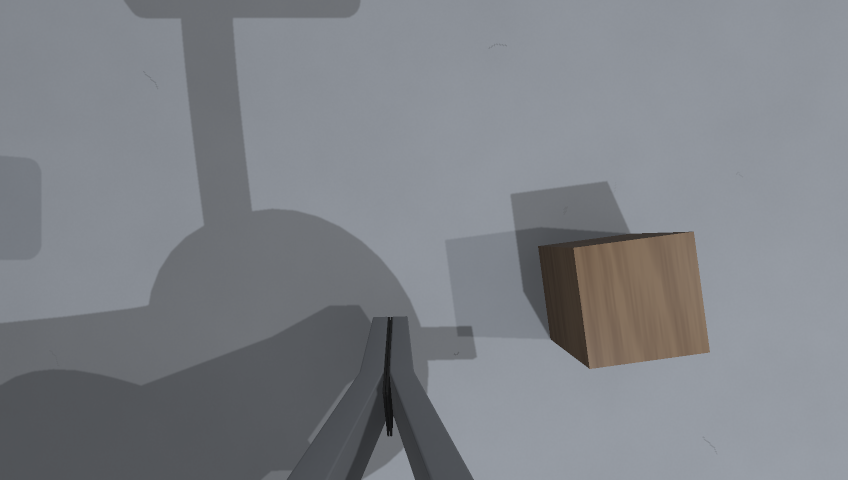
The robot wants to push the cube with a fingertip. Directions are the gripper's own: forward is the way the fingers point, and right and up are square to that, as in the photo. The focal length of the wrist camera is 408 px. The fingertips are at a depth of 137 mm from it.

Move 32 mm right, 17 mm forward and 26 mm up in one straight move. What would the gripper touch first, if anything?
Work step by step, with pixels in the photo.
Path of the gripper's tip: [392, 339] to [484, 242]
Height above the table: 12 mm to 12 mm
Nothing is in the way.
Answer: Nothing

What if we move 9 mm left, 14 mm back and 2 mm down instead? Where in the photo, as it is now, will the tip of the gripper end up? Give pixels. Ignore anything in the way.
[360, 379]

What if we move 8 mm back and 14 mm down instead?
[393, 386]

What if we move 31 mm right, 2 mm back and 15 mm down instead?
[481, 370]
